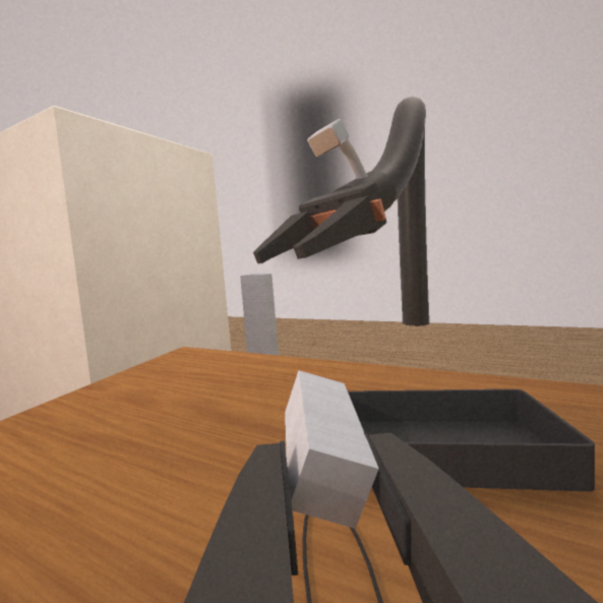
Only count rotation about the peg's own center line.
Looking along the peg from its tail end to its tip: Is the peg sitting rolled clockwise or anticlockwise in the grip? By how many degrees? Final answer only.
clockwise, 21°

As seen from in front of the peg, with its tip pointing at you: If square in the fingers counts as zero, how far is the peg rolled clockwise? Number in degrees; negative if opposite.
-21

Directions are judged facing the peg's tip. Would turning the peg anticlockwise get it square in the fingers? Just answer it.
no
